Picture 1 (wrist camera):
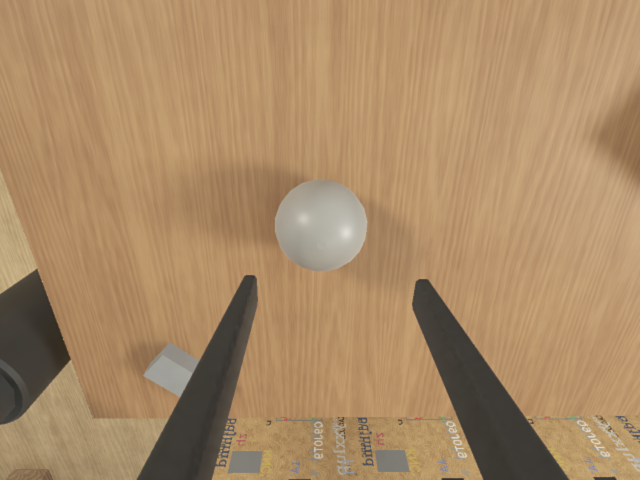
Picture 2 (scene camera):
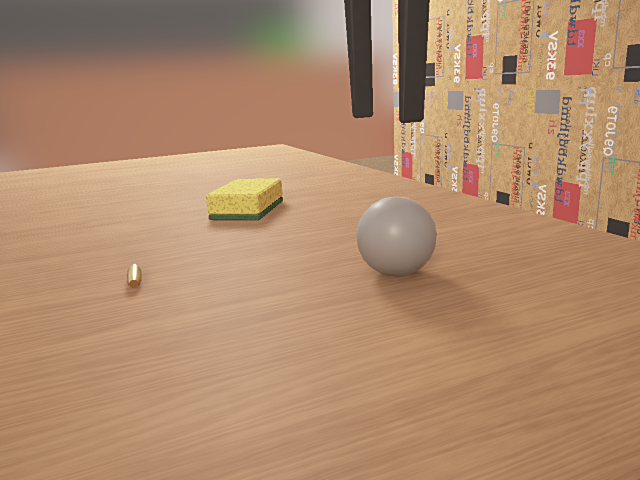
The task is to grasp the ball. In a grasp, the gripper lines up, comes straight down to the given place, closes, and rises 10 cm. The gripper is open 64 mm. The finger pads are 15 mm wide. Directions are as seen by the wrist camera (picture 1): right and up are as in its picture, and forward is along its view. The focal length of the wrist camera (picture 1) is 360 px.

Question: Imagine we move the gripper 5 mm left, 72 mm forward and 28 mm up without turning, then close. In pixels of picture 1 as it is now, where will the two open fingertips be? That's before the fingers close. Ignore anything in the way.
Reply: (269, 227) and (374, 230)

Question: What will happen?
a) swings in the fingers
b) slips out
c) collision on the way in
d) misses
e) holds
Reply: e

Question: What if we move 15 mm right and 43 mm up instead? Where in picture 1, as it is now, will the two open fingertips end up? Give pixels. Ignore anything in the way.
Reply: (294, 184) and (450, 188)

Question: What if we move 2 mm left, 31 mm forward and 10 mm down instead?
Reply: (264, 301) and (393, 303)

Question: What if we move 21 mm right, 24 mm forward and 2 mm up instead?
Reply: (310, 278) and (444, 281)

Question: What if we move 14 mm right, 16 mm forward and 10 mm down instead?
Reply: (294, 307) and (435, 310)

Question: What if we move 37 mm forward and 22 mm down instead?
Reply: (269, 322) and (395, 325)

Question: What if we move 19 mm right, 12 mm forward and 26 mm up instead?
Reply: (306, 225) and (450, 229)

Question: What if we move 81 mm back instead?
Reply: (180, 350) and (527, 357)

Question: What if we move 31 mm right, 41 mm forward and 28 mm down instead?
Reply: (330, 332) and (452, 335)
